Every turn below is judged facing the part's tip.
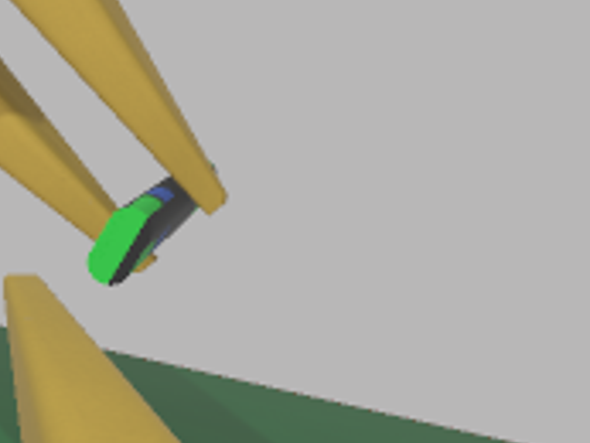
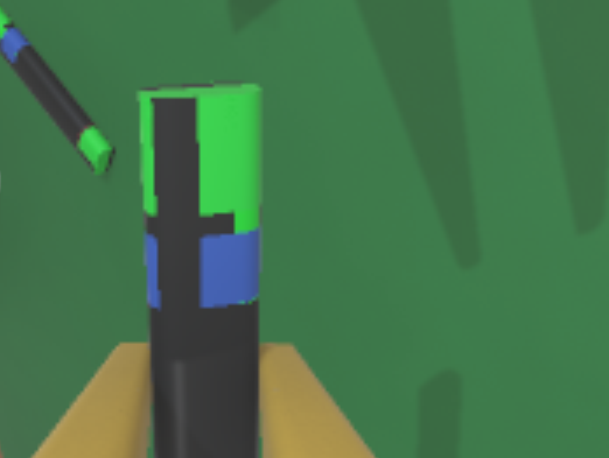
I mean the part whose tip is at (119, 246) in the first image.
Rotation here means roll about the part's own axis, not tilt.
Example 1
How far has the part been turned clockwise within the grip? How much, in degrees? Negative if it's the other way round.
-17.9
